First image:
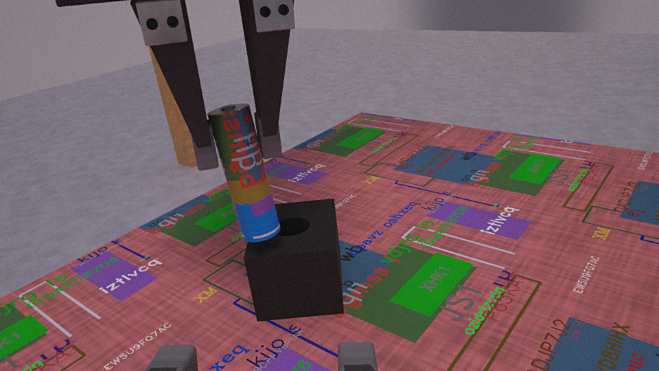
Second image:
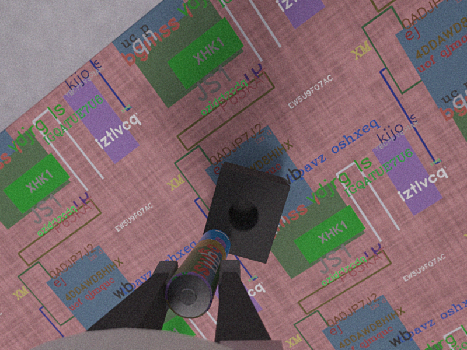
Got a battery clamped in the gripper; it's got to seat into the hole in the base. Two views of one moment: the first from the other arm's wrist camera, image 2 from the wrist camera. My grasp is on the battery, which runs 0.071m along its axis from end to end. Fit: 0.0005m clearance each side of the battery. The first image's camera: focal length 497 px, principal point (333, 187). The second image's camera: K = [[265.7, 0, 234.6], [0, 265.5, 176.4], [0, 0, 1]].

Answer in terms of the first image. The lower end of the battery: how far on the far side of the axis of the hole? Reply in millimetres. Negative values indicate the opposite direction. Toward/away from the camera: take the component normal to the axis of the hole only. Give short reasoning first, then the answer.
The first image: tip at (261, 233), hole at (291, 225)
The second image: tip at (215, 244), hole at (243, 216)
Let g be the gap along the axis, d the offset away from the first image's camera, and s the offset to the right in the first image
s ≈ -17.2 mm
In the first image it looks -1.5 mm out along the axis: 0.87 g + 0.49 d + 0.02 s = -1.5
In the second image it looks 19.1 mm out along the axis: 0.3 g - 0.95 d + 0.11 s = 19.1
Solving: g = 9.4 mm, d = -19.1 mm
Answer: -19.1
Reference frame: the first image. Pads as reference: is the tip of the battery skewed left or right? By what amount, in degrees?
right, 5°
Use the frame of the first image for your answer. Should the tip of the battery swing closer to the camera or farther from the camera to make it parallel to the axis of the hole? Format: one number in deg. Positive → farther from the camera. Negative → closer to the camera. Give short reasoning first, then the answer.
Tip at (261, 233)
50 mm back along its center line: (238, 146)
If it were straight, that would be at (245, 148)
The difference has a component of 2.8 px farther from the camera
At about 0.68 px/mm, that's 2.8 / 0.68 = 4.1 mm
Its rear end leans asin(4.1 / 50) = 5° that way, so its tip points closer to the camera
Answer: 5
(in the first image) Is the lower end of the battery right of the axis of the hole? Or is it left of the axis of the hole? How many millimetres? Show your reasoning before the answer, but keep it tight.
Tip at (261, 233), hole at (291, 225)
Gap along the axis ≈ 9.4 mm
Pushed straight in, it lands at (264, 247)
Its miss has a component of 30.2 px left
Scale that way ≈ 1.76 px/mm
Offset = 30.2 / 1.76 = 17.2 mm
Answer: left, 17.2 mm
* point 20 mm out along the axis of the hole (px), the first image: (286, 195)
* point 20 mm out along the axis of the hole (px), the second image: (243, 225)
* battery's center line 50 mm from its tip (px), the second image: (199, 275)
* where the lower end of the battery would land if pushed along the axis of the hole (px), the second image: (216, 239)
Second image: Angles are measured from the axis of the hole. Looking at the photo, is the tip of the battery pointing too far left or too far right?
It's pointing too far right.
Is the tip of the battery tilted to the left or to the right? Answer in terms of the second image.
The tip is tilted to the right.
